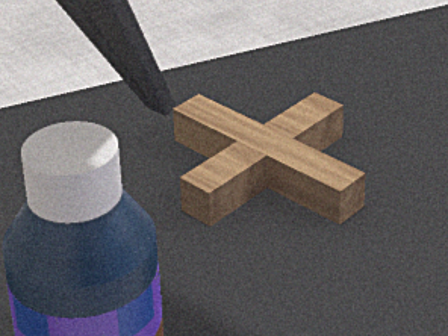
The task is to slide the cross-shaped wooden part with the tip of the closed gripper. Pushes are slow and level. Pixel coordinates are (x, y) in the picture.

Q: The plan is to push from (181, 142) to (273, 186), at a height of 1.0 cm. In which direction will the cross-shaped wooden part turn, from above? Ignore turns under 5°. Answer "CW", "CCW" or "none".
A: CCW
